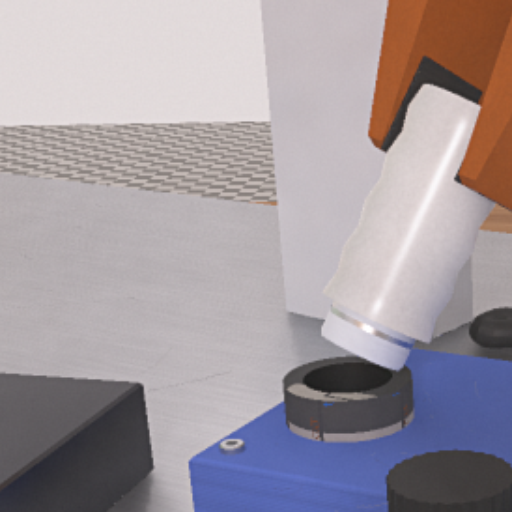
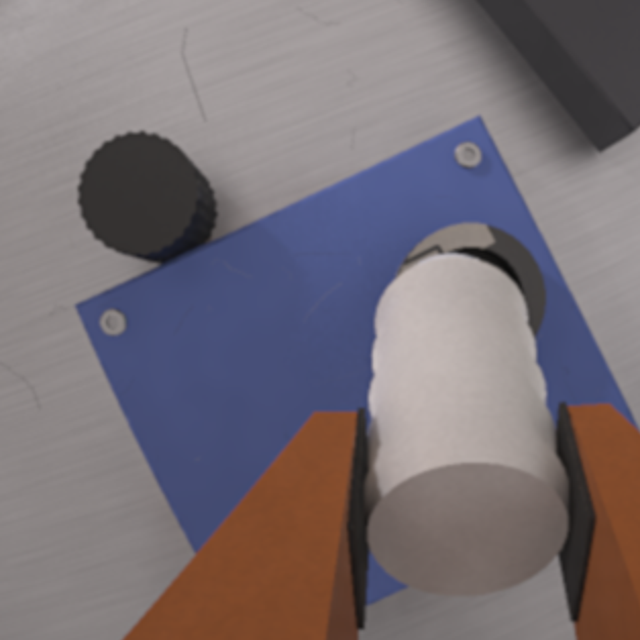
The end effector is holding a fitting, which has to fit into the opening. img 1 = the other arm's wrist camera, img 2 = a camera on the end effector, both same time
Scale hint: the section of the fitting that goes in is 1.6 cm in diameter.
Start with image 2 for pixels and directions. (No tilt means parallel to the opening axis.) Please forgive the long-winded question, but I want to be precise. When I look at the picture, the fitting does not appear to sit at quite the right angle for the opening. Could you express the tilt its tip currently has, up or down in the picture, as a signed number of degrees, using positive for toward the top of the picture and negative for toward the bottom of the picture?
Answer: +30°

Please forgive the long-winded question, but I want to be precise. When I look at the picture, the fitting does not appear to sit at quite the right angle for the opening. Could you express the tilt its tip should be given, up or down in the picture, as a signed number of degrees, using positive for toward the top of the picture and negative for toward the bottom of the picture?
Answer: -30°

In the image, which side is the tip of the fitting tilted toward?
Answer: Right

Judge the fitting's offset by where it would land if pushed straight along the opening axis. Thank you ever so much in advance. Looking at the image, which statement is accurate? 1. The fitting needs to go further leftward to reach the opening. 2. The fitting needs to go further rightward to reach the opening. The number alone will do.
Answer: 2

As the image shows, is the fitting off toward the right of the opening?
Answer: No

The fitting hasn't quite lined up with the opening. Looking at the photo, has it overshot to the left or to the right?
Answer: It has overshot to the left.
